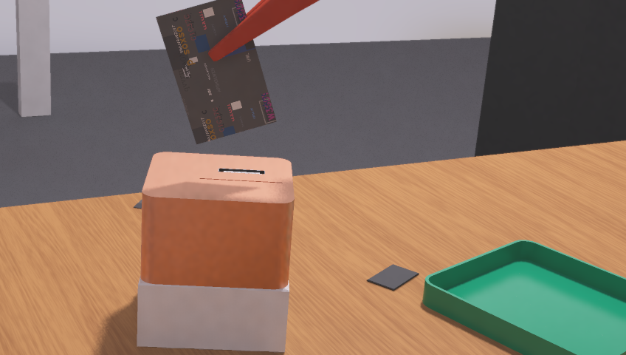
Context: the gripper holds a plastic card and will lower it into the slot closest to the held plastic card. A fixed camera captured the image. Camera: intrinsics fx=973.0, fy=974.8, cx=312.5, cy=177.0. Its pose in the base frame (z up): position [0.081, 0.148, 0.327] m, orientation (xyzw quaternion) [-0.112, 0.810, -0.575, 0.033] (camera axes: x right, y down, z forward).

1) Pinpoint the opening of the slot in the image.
(241, 180)
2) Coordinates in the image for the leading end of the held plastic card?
(236, 132)
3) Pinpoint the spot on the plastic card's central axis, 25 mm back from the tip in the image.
(225, 97)
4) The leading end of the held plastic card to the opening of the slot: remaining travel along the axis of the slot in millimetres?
31.4 mm
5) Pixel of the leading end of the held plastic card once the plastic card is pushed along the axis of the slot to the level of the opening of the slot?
(234, 178)
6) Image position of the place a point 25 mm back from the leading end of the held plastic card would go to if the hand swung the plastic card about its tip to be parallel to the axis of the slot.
(238, 95)
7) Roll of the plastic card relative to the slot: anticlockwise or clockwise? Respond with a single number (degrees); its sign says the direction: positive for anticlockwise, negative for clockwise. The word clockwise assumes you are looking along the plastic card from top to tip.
+4
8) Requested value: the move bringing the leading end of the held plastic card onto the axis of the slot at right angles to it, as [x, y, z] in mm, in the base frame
[-5.4, 2.0, 0.0]
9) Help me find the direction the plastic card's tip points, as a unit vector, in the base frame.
[-0.31, -0.11, -0.95]
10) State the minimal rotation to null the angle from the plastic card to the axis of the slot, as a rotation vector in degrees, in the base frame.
[6, -18, 0]
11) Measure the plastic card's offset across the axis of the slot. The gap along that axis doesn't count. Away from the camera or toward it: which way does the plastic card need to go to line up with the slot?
toward
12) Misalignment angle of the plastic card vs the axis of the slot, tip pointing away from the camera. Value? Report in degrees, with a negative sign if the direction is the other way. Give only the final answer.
+1
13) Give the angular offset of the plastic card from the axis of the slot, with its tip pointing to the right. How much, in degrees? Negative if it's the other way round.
+19
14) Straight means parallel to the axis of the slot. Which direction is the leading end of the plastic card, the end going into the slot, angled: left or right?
right
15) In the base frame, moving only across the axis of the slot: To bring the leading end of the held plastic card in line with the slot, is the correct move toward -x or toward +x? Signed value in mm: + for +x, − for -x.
-5.4
